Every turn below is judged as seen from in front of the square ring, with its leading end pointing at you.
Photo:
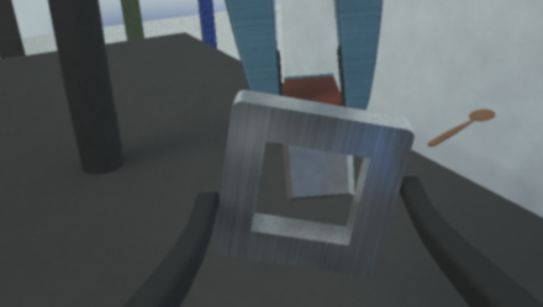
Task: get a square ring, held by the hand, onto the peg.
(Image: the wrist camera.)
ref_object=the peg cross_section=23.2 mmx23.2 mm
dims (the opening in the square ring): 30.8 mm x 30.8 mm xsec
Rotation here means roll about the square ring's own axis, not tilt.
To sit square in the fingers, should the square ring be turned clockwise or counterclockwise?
clockwise
